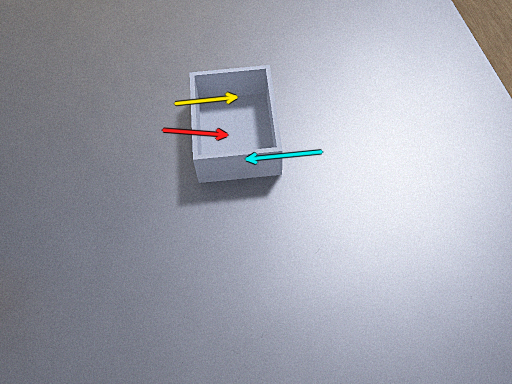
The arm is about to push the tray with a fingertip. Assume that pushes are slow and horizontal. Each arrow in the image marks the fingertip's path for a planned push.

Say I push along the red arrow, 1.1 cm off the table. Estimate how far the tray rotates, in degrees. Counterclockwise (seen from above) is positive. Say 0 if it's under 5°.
17

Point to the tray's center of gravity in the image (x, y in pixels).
[235, 125]
